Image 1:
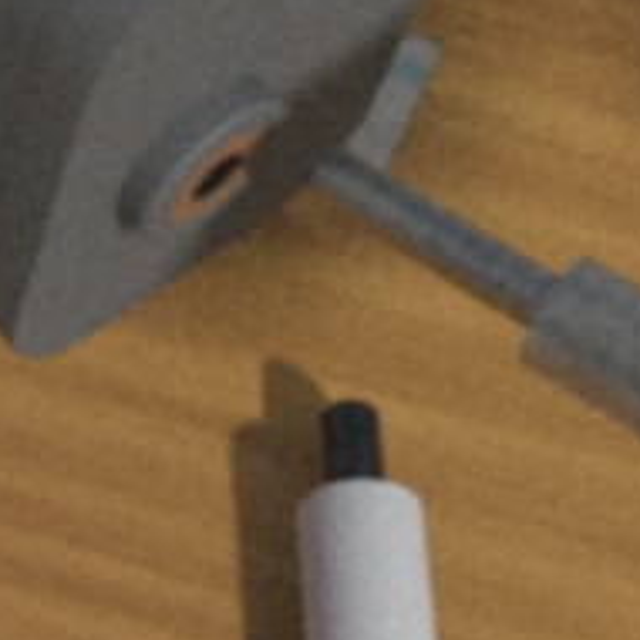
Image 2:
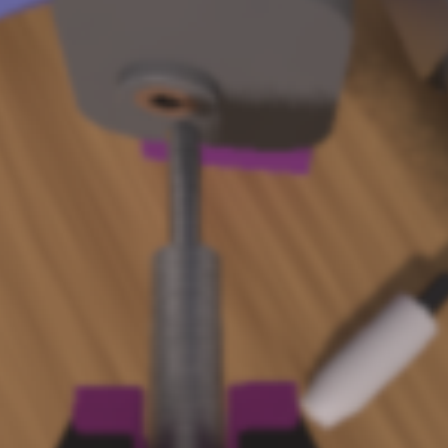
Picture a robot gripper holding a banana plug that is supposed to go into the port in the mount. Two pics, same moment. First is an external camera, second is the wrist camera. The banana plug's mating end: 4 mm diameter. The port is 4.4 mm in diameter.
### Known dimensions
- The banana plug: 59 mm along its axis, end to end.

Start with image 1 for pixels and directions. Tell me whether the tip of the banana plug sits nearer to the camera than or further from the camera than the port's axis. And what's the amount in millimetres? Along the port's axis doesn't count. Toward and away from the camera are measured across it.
2.3 mm nearer
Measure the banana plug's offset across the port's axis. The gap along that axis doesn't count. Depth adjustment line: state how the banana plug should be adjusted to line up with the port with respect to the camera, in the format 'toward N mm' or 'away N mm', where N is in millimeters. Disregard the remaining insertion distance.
away 2.3 mm
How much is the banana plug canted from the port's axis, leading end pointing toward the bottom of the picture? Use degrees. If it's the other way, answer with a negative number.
12.7
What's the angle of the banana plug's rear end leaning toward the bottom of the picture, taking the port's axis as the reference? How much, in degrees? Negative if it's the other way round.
-12.7
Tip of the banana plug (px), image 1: (319, 168)
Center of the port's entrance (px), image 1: (216, 176)
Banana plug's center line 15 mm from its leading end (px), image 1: (515, 286)
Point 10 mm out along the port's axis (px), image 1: (321, 280)
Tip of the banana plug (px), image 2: (183, 126)
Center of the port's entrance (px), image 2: (165, 101)
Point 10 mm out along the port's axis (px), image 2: (154, 174)
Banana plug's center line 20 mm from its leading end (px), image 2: (185, 275)
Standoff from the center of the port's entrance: 5.2 mm
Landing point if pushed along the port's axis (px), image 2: (188, 88)
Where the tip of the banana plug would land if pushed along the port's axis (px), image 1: (265, 114)
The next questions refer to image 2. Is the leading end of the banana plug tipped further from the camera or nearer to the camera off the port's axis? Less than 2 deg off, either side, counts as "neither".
Further
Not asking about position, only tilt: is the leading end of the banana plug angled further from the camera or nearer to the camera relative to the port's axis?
Further
